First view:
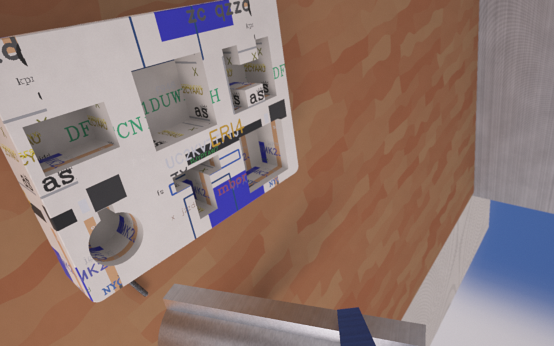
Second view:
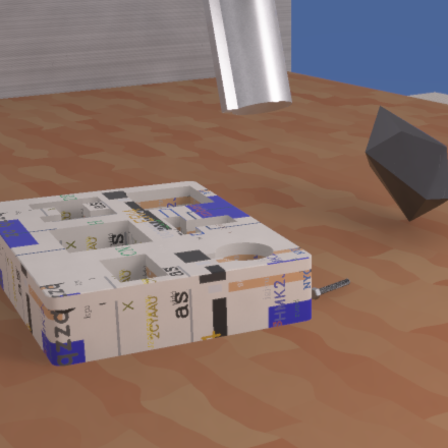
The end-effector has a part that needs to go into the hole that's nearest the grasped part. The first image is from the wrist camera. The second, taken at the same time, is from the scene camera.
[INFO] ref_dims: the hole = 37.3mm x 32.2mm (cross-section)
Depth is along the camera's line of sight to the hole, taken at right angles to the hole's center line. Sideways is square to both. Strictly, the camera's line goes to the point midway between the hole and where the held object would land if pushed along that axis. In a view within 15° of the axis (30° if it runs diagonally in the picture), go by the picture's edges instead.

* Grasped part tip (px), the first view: (182, 327)
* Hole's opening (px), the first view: (117, 239)
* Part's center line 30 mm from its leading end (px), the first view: (246, 340)
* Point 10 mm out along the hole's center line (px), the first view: (125, 244)
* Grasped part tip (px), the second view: (262, 108)
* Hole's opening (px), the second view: (244, 251)
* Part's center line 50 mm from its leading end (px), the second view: (245, 13)
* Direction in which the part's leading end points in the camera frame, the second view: [0.17, 0.99, 0.01]
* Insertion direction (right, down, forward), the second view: [-0.01, 0.94, 0.33]
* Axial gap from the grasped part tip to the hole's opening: 81 mm
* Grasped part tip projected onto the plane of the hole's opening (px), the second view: (264, 256)
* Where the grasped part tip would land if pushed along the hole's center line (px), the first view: (100, 260)
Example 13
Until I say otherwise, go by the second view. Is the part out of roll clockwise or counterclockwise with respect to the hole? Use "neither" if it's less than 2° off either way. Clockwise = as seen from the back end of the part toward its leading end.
neither
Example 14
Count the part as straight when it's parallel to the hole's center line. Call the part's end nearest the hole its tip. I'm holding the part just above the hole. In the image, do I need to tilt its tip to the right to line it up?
No
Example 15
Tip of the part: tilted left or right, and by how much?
Right by 9°
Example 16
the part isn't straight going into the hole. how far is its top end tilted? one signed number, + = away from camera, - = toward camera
+20°
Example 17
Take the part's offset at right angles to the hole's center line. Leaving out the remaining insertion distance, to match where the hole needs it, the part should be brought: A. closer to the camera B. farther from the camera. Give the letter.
B
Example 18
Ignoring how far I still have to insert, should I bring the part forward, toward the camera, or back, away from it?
I should bring it back.
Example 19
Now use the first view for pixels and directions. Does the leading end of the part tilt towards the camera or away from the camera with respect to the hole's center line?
Towards
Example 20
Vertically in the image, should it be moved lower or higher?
Higher
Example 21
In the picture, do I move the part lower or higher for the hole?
Move it higher in the picture.
